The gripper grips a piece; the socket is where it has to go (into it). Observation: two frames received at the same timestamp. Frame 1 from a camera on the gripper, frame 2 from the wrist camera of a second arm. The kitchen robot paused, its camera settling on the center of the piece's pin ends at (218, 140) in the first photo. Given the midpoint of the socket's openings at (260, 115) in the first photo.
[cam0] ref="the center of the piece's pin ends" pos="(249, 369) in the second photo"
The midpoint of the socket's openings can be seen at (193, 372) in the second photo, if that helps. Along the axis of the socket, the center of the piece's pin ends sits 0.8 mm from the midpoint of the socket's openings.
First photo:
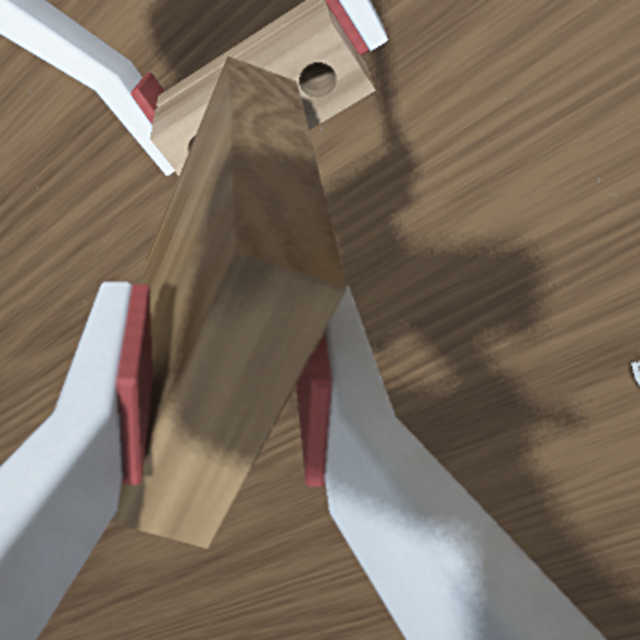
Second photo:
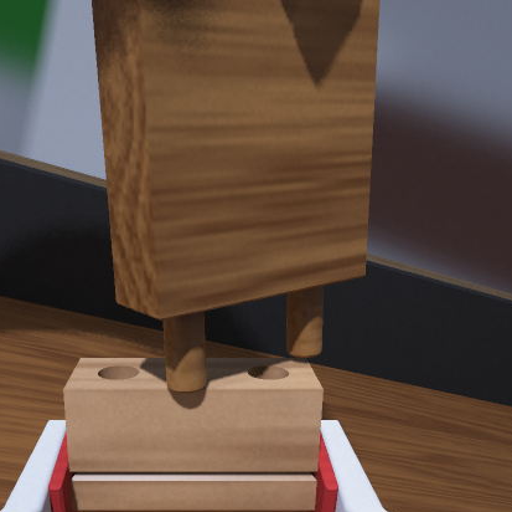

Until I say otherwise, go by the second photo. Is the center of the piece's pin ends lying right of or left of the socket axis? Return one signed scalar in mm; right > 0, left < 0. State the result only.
+9.6

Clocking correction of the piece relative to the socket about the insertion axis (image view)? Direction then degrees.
CW 34 deg

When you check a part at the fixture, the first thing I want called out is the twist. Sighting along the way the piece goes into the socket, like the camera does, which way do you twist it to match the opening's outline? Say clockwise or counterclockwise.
clockwise

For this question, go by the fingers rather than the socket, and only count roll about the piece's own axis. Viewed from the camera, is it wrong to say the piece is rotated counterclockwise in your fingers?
Yes

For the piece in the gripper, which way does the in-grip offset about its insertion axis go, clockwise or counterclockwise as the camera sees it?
clockwise

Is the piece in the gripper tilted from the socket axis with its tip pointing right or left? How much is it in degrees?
2° right

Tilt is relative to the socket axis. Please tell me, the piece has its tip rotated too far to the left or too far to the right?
Too far to the right.

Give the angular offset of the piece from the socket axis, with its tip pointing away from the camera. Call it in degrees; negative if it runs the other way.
+1

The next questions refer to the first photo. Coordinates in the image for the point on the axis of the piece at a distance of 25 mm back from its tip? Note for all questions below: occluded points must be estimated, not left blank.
(219, 198)

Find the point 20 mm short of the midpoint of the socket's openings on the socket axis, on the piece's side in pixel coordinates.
(262, 161)

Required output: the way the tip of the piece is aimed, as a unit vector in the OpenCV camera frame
[0.00, -0.45, 0.90]

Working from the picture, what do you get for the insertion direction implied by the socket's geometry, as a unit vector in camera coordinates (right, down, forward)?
[0.02, -0.47, 0.88]

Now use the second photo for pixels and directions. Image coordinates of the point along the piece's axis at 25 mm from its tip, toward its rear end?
(247, 221)

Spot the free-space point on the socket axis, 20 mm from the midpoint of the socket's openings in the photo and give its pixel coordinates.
(193, 256)

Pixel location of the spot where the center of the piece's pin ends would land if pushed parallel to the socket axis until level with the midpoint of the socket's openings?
(248, 373)

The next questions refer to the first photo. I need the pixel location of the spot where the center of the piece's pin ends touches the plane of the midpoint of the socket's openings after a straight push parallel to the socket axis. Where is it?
(218, 138)
